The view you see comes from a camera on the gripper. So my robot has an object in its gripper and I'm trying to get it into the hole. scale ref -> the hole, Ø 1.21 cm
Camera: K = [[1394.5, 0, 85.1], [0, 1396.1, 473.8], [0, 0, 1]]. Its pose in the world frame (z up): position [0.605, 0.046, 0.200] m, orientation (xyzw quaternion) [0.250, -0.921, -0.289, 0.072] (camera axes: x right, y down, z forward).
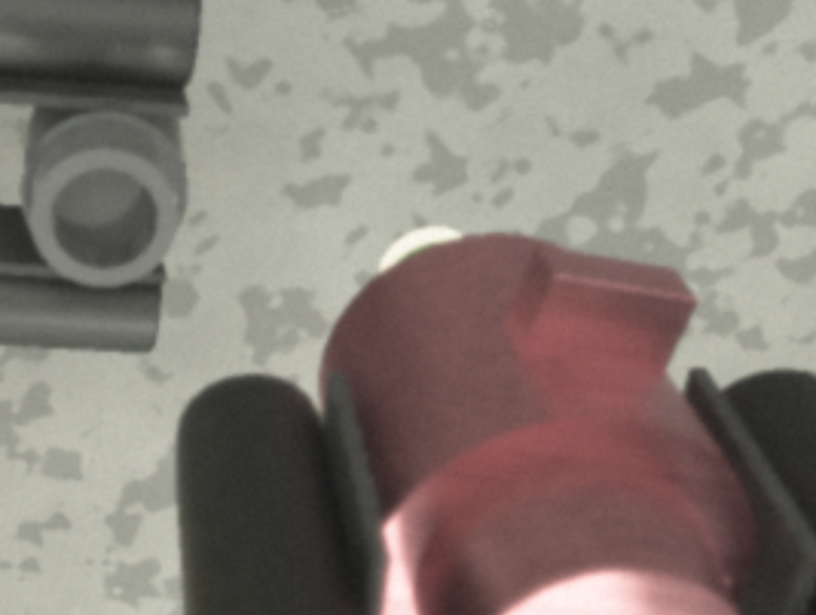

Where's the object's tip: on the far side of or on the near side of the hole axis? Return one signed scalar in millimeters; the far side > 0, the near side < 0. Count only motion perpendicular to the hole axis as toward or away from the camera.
9.7
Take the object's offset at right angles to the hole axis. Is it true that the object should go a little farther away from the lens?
No
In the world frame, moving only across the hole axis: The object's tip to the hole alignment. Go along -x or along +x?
+x
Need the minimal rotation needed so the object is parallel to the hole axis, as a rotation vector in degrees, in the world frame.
[0, 0, 0]
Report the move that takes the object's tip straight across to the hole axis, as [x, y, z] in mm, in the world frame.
[29.9, 16.3, 0.0]
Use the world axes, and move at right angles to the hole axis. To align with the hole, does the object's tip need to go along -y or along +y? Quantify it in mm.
+y, 16.3 mm
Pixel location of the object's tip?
[427, 272]
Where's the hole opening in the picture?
[104, 219]
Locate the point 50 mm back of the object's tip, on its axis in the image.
[554, 567]
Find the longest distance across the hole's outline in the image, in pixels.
108 px
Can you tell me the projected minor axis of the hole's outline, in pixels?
100 px
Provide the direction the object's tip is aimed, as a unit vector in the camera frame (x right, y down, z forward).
[0.01, -0.57, 0.82]
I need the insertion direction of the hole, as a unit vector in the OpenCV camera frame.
[0.01, -0.57, 0.82]
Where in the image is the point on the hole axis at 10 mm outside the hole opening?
[104, 258]
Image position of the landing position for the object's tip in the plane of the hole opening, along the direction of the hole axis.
[409, 228]
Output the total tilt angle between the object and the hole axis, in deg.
0.0°
